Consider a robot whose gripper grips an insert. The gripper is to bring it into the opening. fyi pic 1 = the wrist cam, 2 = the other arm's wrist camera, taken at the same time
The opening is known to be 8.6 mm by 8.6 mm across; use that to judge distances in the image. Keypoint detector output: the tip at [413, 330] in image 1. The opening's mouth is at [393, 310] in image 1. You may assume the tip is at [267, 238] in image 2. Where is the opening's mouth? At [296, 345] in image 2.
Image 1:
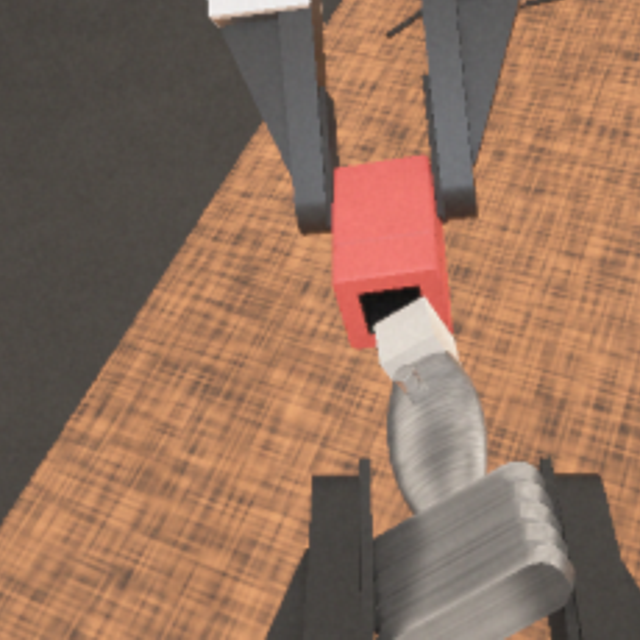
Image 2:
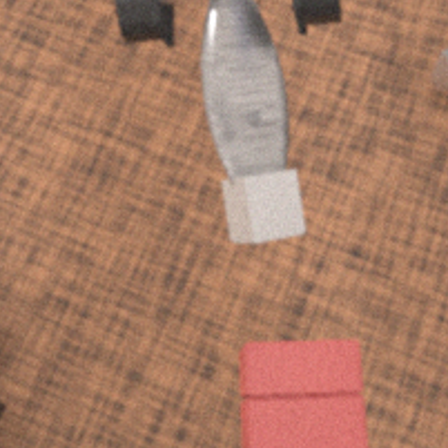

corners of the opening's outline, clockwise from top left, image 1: [358, 294], [418, 286], [427, 326], [369, 333]
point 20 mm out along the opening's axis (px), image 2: [287, 202]
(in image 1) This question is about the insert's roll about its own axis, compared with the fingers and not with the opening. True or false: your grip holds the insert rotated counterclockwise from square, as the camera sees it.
True
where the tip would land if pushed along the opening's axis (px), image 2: [273, 339]
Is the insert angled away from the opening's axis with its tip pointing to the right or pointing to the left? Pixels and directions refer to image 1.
left
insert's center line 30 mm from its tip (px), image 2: [233, 17]
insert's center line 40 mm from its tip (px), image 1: [466, 576]
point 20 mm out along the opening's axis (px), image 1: [399, 432]
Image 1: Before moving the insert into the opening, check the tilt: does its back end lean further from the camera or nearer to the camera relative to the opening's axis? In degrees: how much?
nearer, 15°
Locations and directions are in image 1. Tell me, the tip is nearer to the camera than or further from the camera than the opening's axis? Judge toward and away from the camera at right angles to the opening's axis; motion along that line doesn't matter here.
nearer
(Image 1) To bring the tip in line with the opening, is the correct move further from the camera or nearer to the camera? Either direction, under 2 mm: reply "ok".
further
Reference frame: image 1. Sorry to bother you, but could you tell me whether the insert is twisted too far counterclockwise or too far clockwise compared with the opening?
Counterclockwise
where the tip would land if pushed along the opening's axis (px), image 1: [409, 255]
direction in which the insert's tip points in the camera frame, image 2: [0.15, 0.98, -0.11]
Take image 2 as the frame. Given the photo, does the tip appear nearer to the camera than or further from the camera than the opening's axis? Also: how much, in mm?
nearer, 11.1 mm
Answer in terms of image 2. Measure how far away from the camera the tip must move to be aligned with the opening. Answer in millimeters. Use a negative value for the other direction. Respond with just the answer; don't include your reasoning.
11.1
